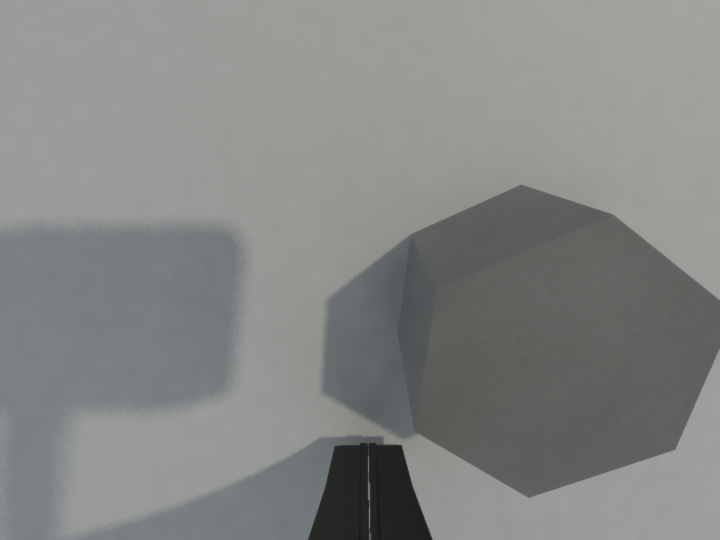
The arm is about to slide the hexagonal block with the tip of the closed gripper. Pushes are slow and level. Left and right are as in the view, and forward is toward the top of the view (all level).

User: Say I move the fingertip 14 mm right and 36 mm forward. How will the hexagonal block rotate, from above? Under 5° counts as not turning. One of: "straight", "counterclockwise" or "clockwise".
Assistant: clockwise
